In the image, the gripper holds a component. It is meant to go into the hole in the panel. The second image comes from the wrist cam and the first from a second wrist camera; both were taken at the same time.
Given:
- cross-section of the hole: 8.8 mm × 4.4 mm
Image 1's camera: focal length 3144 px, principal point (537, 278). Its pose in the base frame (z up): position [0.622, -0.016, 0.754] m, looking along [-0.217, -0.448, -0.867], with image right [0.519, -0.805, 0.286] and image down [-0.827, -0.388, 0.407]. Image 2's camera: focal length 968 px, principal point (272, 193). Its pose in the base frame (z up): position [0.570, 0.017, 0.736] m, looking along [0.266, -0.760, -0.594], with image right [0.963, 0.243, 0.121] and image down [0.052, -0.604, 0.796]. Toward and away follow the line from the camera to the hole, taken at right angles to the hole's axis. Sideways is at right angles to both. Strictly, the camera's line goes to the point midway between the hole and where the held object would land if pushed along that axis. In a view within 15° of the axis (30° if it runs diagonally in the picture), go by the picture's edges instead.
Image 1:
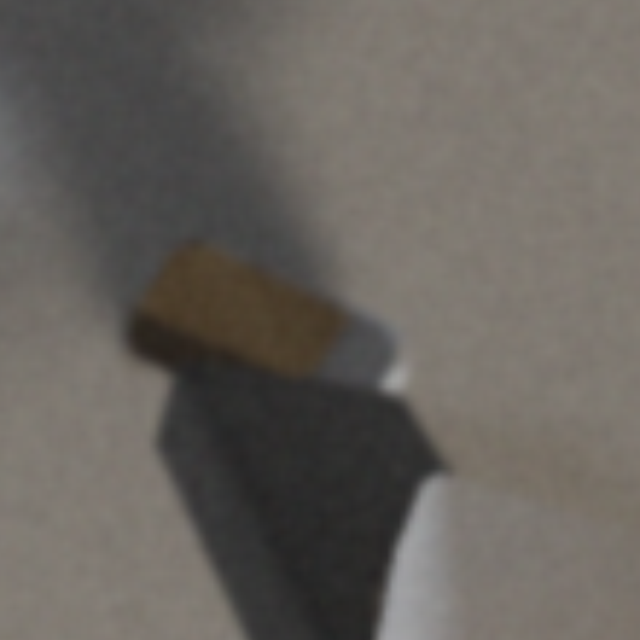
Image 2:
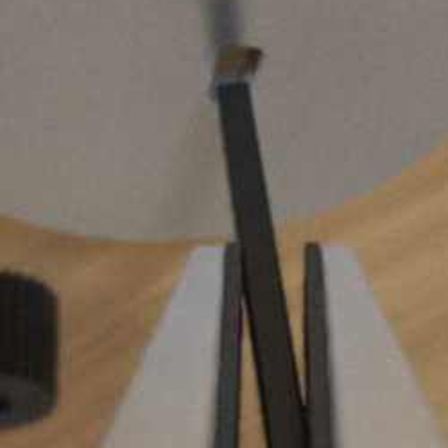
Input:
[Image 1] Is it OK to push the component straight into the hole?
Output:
Not yet. Twist the component 15° clockwise, as seen from its rear end. Shift the component 0.0006 m to the right. Then slide it straight in.
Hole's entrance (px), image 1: (266, 349)
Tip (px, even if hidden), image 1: (278, 418)
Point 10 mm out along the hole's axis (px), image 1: (339, 495)
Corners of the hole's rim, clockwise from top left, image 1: (184, 238), (414, 344), (345, 455), (115, 355)
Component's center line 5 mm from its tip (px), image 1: (319, 490)
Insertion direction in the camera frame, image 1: [-0.29, -0.41, 0.87]
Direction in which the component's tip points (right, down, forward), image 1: [-0.31, -0.39, 0.87]
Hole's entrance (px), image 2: (234, 78)
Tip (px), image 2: (233, 104)
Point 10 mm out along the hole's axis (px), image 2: (244, 150)
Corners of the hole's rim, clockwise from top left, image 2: (222, 46), (264, 50), (245, 107), (206, 104)
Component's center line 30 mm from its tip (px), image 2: (274, 369)
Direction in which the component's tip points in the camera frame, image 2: [-0.14, -0.81, 0.57]
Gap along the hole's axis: 0.0041 m
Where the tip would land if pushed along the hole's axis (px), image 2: (229, 76)
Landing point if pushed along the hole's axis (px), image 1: (251, 361)
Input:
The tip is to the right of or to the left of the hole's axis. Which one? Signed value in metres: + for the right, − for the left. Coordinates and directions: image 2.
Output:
-0.0005
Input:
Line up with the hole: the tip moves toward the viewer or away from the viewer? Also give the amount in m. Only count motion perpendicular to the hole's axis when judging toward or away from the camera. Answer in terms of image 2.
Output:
Away, 0.0004 m
